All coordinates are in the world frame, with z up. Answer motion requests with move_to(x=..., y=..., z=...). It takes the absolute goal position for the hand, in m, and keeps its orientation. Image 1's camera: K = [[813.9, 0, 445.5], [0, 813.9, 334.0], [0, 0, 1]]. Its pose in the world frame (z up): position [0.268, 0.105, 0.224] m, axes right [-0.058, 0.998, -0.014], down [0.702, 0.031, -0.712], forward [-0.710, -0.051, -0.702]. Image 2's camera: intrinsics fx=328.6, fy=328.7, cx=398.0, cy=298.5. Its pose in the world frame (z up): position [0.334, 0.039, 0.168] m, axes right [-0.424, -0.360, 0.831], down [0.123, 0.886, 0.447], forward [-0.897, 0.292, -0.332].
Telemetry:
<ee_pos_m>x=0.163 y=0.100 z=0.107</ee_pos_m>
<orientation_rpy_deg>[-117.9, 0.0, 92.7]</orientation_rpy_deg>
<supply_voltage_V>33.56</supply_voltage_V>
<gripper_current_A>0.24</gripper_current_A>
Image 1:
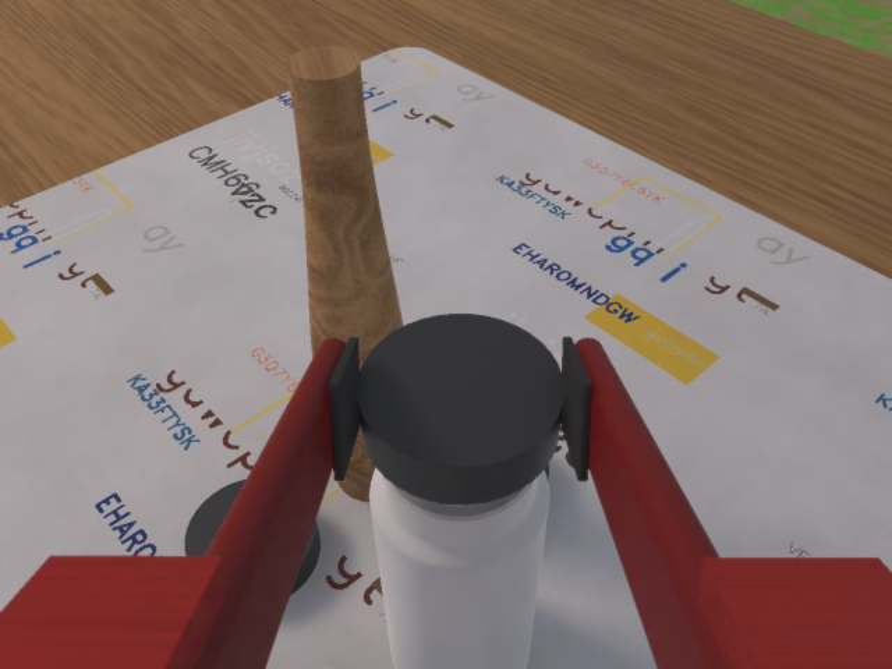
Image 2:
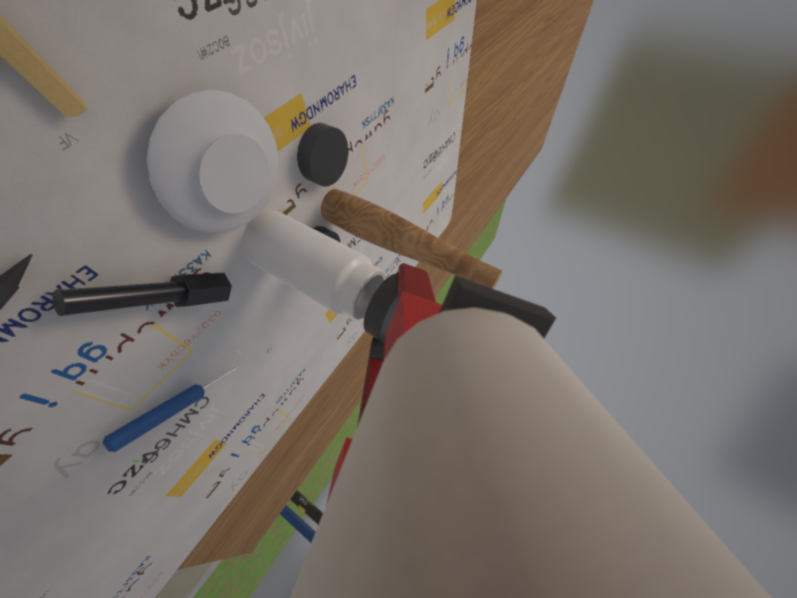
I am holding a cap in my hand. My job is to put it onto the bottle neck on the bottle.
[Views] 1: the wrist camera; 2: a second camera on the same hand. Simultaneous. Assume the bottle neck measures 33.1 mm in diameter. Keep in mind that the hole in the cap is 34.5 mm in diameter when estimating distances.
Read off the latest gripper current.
0.24 A
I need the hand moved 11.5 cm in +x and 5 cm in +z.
move_to(x=0.278, y=0.100, z=0.157)
